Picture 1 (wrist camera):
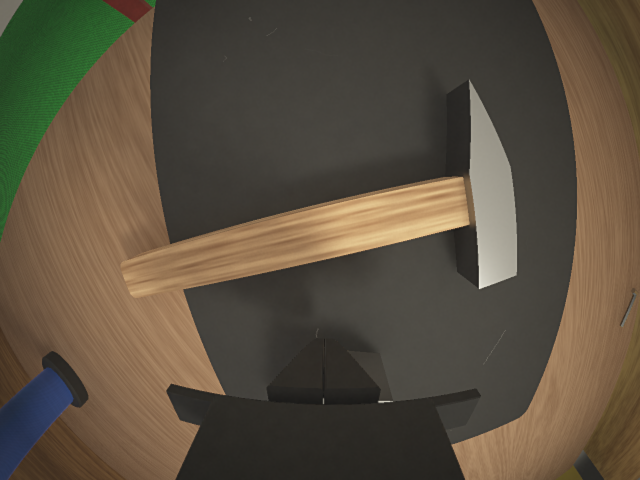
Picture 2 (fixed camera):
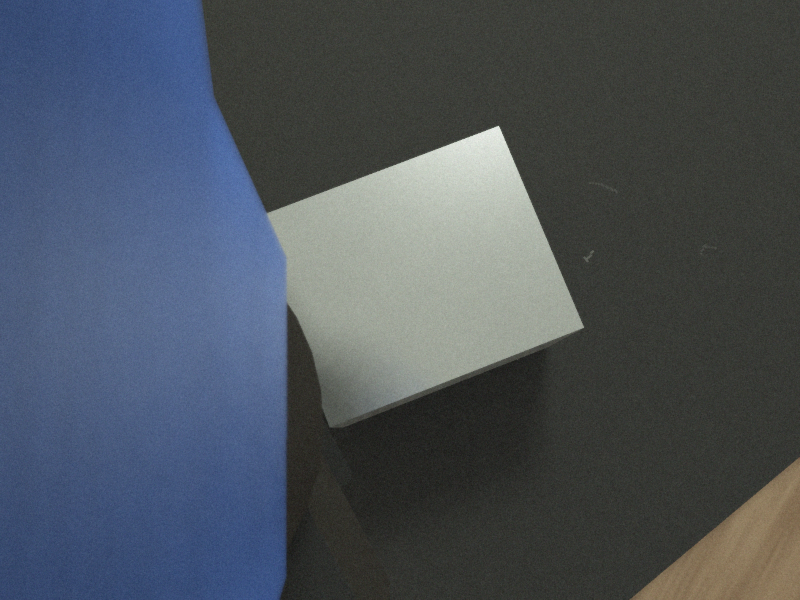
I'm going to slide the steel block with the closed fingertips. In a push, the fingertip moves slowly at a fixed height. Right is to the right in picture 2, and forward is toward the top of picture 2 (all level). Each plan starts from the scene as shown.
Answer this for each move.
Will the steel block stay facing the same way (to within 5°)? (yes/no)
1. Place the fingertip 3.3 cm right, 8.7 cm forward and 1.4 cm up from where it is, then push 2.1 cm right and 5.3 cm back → no
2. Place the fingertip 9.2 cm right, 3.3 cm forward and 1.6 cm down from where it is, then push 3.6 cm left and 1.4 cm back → no
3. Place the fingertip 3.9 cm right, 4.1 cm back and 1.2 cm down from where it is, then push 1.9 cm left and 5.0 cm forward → no
